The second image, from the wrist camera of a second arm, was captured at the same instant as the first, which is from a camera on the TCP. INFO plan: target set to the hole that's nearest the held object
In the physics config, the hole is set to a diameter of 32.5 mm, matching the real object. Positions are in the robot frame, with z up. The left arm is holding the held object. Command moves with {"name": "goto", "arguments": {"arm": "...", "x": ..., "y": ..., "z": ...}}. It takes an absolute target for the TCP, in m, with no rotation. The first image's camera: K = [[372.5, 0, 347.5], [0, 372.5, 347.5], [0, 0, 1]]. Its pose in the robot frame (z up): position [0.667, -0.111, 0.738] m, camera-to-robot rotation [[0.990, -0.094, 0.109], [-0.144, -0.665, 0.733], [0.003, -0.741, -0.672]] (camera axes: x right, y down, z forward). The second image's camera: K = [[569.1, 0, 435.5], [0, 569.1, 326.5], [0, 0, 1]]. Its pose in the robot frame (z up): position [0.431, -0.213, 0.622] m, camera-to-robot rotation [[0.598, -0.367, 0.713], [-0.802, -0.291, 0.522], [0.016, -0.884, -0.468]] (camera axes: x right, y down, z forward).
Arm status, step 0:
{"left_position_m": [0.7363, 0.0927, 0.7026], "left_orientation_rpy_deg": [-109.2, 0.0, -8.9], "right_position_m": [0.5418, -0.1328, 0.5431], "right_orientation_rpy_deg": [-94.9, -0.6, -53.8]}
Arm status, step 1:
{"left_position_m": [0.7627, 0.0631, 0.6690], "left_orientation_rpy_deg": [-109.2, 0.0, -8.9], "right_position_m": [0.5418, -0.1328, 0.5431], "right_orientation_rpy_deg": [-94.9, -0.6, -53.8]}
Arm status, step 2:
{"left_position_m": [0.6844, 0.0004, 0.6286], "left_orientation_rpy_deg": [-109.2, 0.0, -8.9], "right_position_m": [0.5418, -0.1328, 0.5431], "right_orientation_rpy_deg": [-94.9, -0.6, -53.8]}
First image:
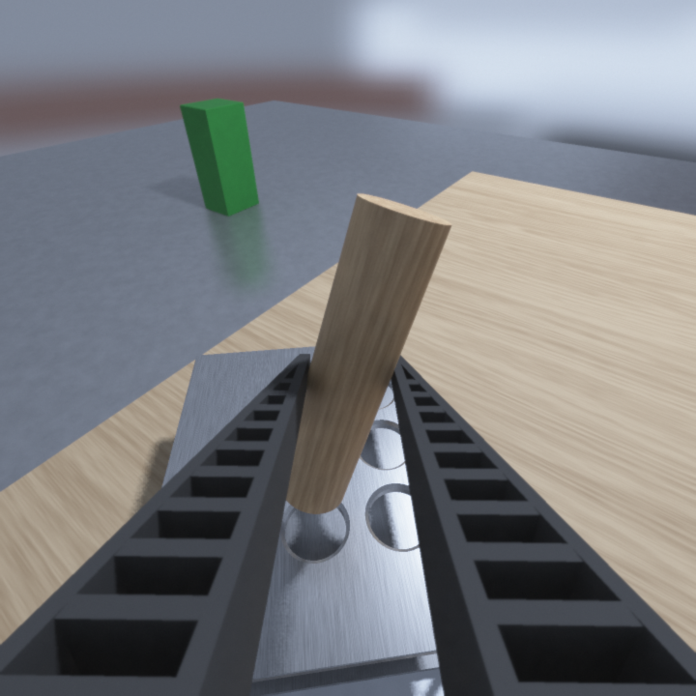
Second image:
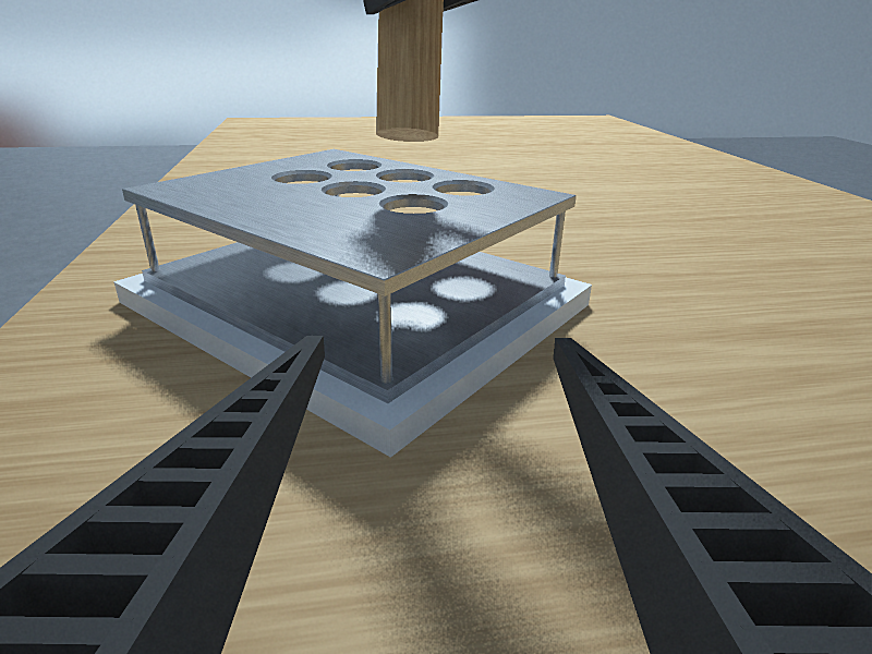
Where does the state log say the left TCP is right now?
[0.6844, 0.0004, 0.6286]
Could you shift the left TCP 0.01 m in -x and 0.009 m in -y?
{"name": "goto", "arguments": {"arm": "left", "x": 0.6744, "y": -0.0086, "z": 0.6286}}
